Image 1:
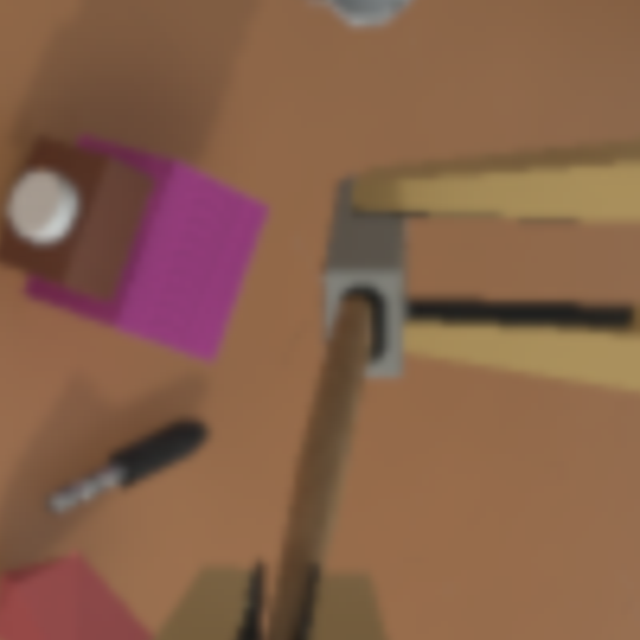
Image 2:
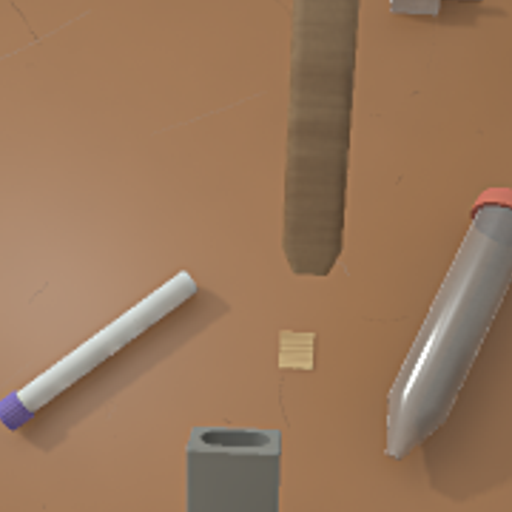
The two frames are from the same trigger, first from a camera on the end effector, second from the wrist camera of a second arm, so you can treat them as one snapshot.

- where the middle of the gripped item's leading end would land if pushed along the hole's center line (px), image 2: (300, 442)
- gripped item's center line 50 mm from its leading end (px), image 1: (315, 501)
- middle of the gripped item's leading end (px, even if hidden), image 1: (354, 321)

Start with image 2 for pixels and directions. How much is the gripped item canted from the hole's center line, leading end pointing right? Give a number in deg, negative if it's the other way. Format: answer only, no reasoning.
-0.1

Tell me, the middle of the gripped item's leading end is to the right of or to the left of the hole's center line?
right

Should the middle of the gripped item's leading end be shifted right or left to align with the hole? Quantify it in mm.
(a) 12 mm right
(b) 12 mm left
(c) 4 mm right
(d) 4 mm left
b
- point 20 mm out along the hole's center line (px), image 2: (237, 329)
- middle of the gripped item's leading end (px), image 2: (310, 273)
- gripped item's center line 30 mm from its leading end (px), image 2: (322, 69)
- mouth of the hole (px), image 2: (235, 438)

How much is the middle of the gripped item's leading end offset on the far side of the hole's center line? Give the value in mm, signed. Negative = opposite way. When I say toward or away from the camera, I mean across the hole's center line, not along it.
-1
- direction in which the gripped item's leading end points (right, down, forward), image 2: [-0.05, 0.93, 0.37]
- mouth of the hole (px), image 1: (362, 324)
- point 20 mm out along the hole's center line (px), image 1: (357, 378)
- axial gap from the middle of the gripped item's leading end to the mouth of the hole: 30 mm
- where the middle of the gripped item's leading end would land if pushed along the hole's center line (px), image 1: (362, 247)

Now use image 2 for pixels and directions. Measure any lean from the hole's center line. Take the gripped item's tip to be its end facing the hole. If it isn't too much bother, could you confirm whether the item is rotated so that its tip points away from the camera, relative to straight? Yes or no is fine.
No

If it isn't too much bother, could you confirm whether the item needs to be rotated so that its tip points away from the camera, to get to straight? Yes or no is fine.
Yes
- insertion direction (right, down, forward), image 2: [-0.04, 0.91, 0.40]
